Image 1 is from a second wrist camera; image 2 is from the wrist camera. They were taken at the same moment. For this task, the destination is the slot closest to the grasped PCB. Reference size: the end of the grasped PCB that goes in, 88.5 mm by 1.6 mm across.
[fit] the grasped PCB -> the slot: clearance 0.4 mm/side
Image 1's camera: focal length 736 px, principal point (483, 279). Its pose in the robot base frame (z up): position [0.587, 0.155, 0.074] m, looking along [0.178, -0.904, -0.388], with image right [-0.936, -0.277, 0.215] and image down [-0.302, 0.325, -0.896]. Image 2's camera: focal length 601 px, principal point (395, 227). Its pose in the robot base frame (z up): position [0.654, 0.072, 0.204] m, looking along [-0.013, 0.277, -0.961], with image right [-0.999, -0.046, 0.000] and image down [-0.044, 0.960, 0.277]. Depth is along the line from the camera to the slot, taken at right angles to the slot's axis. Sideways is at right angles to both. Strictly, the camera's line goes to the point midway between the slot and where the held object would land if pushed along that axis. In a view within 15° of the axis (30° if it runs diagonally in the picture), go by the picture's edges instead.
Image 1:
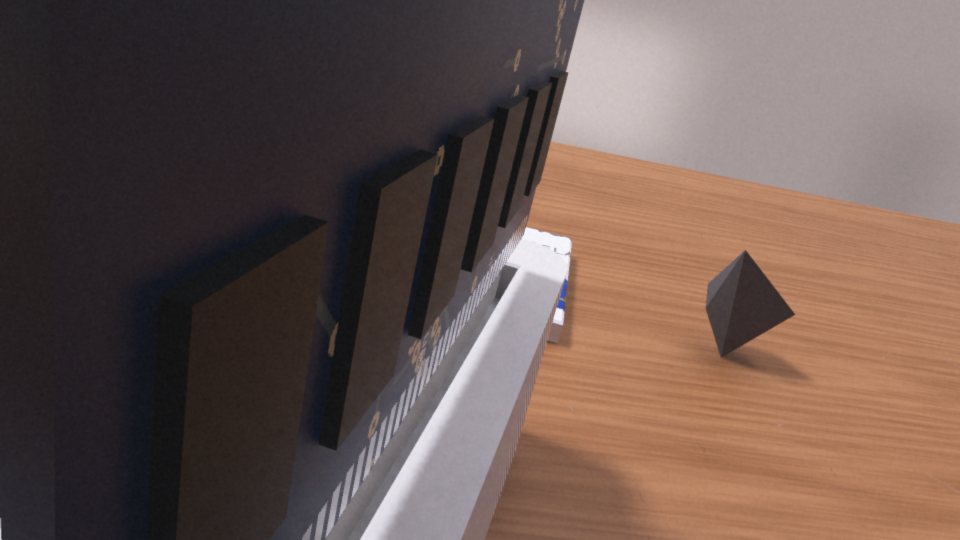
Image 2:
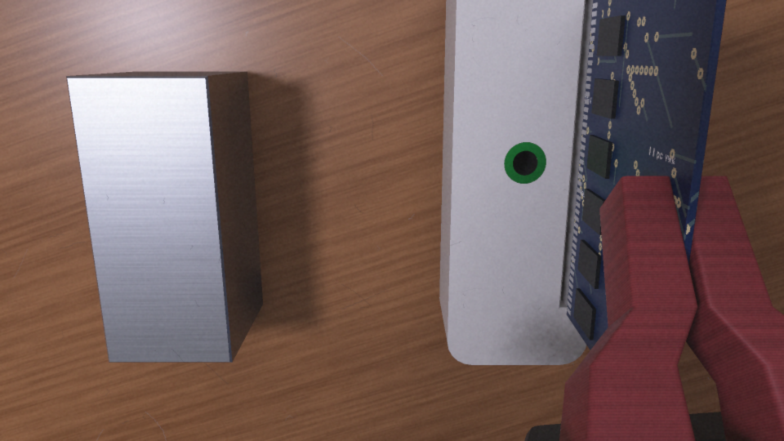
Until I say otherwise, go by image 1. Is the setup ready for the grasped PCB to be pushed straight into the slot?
Yes. It's lined up and straight, so slide it straight in.
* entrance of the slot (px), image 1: (415, 417)
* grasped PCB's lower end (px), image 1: (425, 372)
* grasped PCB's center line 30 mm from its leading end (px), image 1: (500, 29)
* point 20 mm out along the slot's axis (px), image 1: (459, 217)
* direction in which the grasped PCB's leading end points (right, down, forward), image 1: [-0.22, 0.90, 0.39]
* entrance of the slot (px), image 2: (576, 163)
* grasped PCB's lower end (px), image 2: (581, 166)
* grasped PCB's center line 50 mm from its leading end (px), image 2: (657, 211)
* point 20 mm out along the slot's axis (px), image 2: (599, 176)
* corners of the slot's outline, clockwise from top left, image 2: (585, 1), (594, 1), (568, 303), (560, 303)
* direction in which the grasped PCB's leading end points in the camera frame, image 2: [0.00, -0.27, 0.96]
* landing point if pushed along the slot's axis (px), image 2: (576, 163)
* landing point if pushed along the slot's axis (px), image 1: (415, 418)
